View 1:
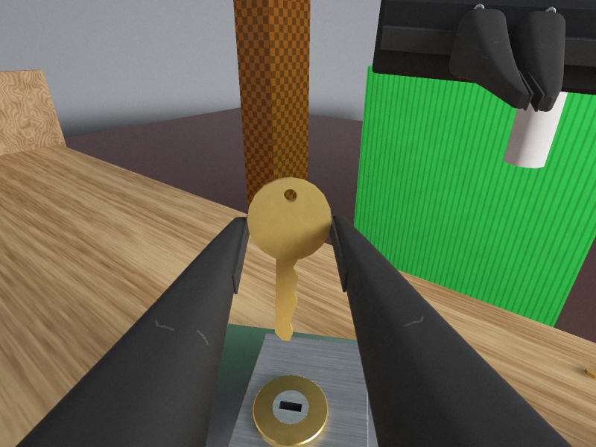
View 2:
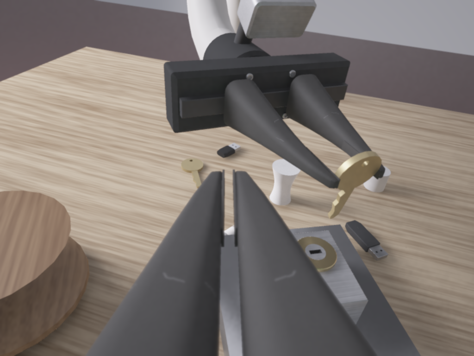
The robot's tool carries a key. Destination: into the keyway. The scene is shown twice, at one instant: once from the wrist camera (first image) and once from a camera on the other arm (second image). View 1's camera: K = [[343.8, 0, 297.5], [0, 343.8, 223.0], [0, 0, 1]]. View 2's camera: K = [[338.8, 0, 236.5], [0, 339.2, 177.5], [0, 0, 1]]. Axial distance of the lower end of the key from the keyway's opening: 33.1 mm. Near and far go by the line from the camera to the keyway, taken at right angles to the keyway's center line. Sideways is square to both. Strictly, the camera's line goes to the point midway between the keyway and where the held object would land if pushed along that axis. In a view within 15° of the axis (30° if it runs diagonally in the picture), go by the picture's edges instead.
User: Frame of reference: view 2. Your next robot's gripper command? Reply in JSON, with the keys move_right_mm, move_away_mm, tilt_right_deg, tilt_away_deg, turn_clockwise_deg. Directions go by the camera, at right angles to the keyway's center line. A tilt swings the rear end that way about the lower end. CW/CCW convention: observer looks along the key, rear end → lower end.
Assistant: {"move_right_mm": -2.2, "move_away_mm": 0.5, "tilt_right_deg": -8, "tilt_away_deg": 10, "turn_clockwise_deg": 11}
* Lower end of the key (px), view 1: [286, 338]
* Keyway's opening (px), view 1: [290, 406]
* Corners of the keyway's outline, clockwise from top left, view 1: [280, 400], [302, 404], [300, 412], [278, 408]
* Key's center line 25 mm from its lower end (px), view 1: [288, 269]
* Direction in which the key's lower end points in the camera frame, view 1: [-0.03, 0.97, 0.25]
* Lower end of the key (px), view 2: [330, 217]
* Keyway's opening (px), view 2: [315, 251]
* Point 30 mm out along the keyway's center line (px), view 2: [325, 219]
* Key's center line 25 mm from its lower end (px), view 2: [345, 191]
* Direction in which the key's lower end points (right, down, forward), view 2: [-0.12, 0.65, 0.75]
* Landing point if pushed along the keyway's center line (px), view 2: [318, 253]
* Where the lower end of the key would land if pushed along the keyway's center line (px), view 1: [287, 401]

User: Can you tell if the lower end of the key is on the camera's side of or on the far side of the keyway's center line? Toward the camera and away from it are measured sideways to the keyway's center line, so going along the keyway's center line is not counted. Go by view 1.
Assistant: Far side

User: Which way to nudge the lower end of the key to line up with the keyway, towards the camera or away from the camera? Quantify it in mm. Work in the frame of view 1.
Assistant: 1.9 mm towards

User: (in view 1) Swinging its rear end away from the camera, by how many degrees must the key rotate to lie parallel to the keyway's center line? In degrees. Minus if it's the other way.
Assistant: -12.7

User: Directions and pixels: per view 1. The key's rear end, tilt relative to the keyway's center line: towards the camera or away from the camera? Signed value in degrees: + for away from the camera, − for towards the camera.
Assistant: 12.7
